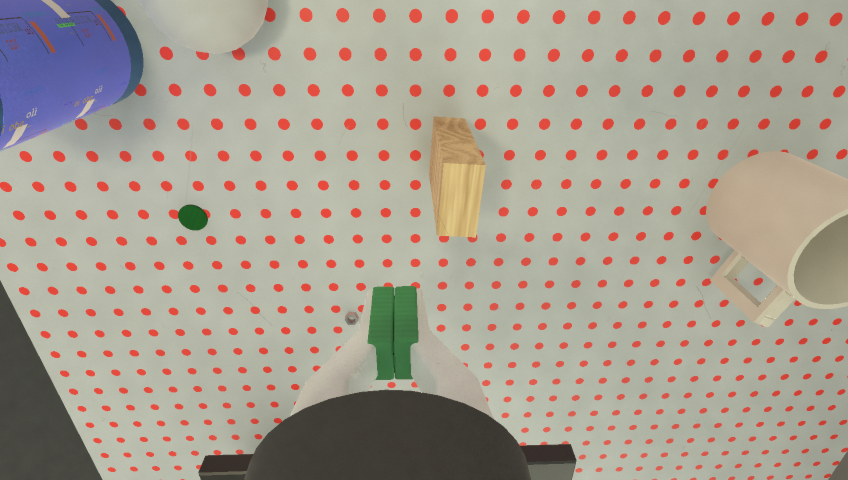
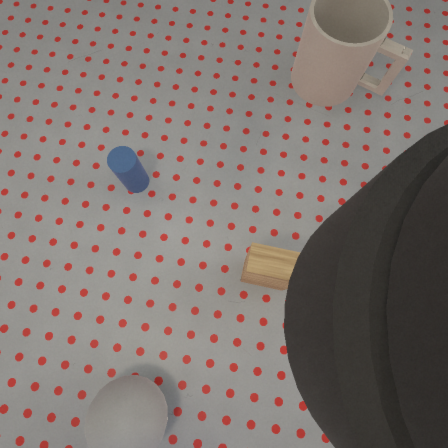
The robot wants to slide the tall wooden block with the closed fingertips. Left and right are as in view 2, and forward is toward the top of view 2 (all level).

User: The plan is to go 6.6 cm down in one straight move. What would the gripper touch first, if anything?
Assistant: Nothing
